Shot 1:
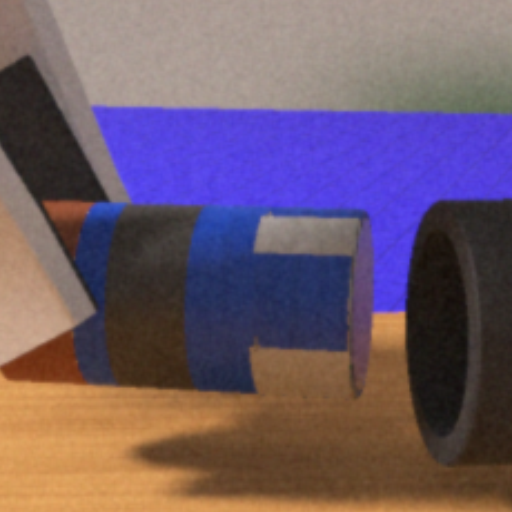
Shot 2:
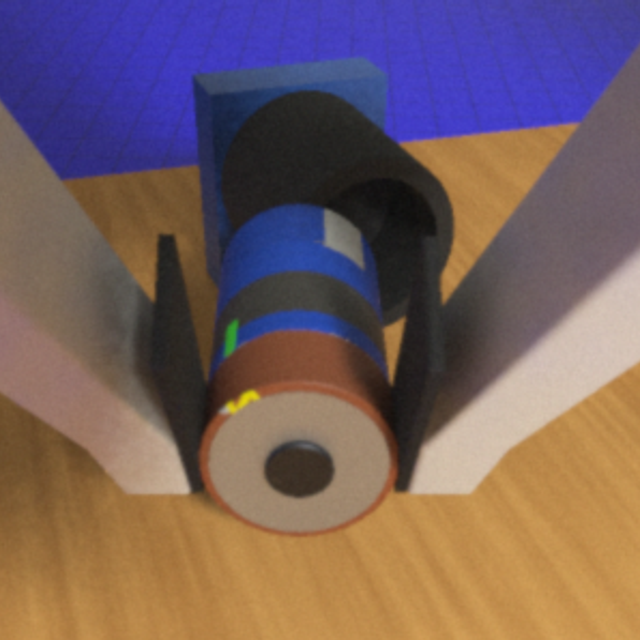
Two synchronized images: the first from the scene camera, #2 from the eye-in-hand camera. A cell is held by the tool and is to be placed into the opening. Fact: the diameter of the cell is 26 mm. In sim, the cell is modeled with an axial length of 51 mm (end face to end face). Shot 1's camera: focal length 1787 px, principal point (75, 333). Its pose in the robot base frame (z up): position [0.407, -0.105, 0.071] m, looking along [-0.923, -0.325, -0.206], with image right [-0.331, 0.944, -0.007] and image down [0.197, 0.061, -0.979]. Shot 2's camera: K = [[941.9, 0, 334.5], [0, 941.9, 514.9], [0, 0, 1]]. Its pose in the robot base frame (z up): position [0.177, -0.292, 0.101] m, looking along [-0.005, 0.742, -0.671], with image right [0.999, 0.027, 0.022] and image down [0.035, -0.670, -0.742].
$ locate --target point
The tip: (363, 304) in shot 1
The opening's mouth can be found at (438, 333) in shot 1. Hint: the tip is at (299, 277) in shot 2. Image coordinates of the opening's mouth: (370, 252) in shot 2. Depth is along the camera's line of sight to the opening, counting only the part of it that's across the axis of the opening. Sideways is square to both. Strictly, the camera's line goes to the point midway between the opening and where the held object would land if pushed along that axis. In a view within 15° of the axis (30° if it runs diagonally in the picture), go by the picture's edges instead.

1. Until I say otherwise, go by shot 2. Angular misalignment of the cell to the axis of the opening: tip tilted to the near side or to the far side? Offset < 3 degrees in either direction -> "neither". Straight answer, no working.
Far side

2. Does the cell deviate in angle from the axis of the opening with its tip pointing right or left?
Right

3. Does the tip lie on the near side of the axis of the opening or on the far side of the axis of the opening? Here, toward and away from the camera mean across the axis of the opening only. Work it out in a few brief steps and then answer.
Shot 2: tip at (299, 277), opening at (370, 252)
Shot 1: tip at (363, 304), opening at (438, 333)
Let g be the gap along the axis, d the offset away from shot 2's camera, and s the offset to the right in shot 2
s ≈ -12.0 mm
In shot 2 it looks -5.3 mm out along the axis: 0.58 g + 0.81 d + 0.05 s = -5.3
In shot 1 it looks 9.8 mm out along the axis: 0.96 g - 0.11 d - 0.24 s = 9.8
Solving: g = 6.0 mm, d = -10.1 mm
Final answer: Near side
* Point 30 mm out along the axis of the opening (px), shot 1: (205, 338)
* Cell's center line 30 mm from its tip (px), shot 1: (149, 296)
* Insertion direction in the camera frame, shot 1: [1.00, -0.02, 0.07]
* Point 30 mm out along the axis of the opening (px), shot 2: (446, 336)
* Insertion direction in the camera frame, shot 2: [-0.38, -0.63, 0.68]
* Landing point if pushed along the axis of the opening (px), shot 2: (286, 261)
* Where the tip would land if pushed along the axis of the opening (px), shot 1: (407, 303)
